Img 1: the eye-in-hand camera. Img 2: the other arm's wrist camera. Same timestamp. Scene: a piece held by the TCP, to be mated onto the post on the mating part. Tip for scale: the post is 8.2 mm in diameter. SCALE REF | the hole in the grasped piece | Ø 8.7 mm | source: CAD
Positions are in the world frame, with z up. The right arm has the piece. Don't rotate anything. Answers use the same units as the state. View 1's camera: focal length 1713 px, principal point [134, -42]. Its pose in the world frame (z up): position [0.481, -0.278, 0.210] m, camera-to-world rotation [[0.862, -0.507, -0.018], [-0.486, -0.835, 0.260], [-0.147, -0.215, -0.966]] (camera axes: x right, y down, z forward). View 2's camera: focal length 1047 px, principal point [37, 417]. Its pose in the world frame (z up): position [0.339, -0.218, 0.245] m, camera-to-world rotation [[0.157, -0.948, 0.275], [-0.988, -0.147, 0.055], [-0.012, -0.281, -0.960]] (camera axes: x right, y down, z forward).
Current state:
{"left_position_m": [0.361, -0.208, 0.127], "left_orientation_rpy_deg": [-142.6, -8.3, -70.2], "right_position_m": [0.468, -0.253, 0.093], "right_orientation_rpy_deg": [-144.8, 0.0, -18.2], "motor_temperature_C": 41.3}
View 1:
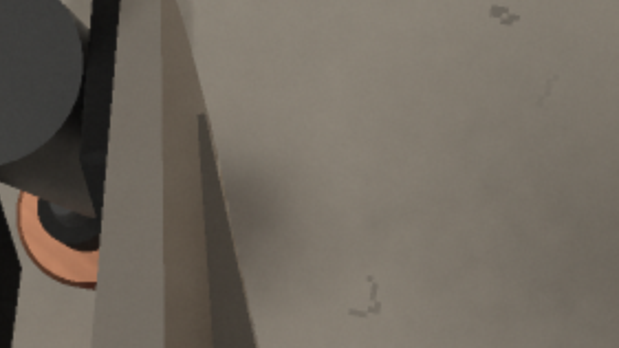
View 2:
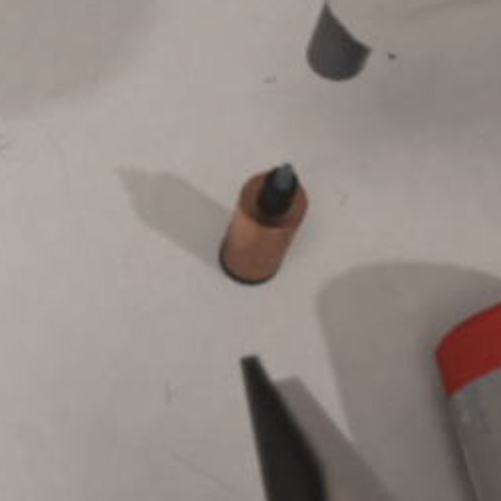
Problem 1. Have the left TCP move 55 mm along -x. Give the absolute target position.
[0.306, -0.208, 0.127]
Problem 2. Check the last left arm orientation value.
[-142.6, -8.3, -70.2]
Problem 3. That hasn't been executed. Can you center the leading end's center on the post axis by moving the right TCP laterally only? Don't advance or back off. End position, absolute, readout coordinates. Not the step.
[0.459, -0.251, 0.093]
